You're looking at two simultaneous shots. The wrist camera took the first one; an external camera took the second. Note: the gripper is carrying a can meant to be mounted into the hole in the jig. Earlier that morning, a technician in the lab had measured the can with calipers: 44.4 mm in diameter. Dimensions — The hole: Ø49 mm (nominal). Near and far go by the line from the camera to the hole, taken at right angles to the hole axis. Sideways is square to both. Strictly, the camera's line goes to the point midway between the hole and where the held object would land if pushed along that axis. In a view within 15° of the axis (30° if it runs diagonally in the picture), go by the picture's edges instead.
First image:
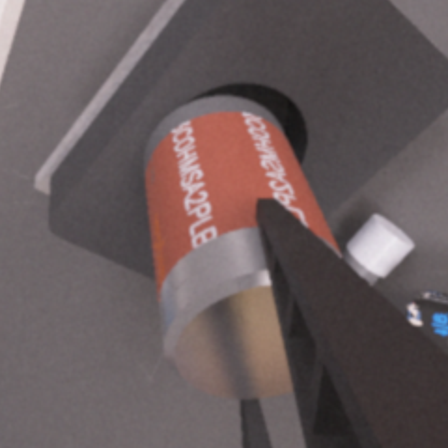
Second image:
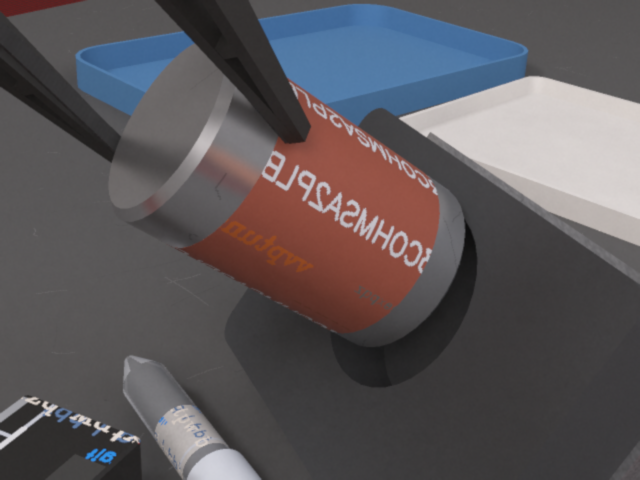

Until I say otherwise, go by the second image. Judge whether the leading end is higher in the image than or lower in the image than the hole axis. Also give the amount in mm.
5.8 mm higher

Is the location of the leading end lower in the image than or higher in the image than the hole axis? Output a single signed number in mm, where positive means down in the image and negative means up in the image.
-5.8

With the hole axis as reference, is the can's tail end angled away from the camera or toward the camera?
Away

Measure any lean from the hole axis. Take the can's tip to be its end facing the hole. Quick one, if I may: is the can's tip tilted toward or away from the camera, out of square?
Toward

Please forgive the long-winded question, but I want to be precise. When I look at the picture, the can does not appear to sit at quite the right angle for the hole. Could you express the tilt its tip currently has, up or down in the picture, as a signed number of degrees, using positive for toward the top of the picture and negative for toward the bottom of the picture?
-2°

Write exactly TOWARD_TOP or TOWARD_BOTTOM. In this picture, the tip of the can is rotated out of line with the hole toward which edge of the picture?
TOWARD_BOTTOM

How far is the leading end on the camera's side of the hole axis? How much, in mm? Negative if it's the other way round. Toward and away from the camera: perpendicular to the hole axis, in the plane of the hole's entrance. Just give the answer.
-2.5

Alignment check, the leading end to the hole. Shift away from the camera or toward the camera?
Toward
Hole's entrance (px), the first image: (232, 153)
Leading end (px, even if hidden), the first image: (214, 156)
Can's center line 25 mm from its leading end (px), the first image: (228, 207)
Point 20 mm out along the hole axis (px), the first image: (248, 191)
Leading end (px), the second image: (400, 266)
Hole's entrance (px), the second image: (399, 292)
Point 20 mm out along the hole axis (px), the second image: (341, 261)
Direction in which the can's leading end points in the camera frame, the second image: [0.73, 0.43, 0.53]
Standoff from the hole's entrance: 1.3 mm
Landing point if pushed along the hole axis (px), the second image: (404, 268)
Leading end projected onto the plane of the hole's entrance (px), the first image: (213, 154)
